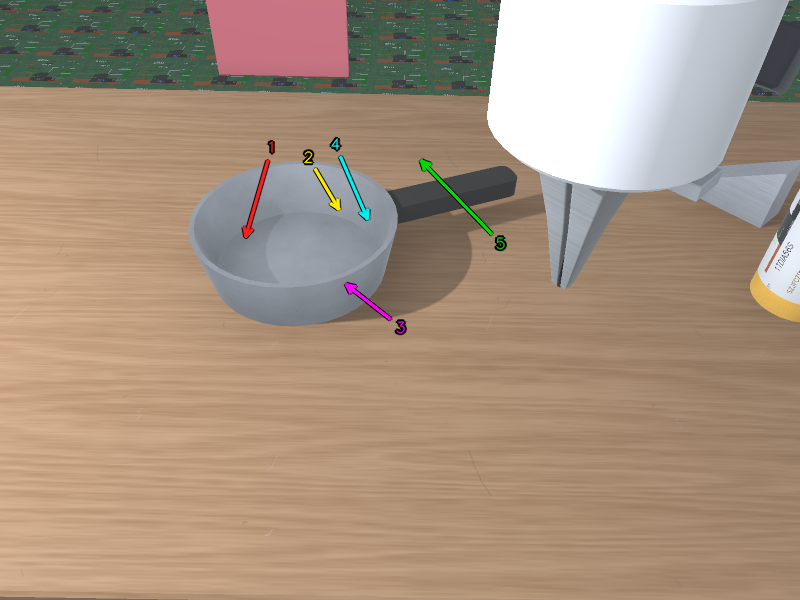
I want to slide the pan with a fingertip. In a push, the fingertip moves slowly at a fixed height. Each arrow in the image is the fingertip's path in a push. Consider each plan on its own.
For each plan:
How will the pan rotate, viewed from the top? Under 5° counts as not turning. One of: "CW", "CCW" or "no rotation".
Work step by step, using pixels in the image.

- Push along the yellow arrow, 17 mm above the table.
Center of mass: (308, 246)
Path: (315, 169) to (338, 208)
Looking along the push, its line passes 34 mm left of the center of mass.
Pushing on the left turns it clockwise.
Answer: CW

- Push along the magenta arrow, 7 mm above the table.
Center of mass: (308, 246)
Path: (389, 318) to (346, 284)
The line of the push goes through the center of mass.
That leaves almost no lever to turn it.
Answer: no rotation
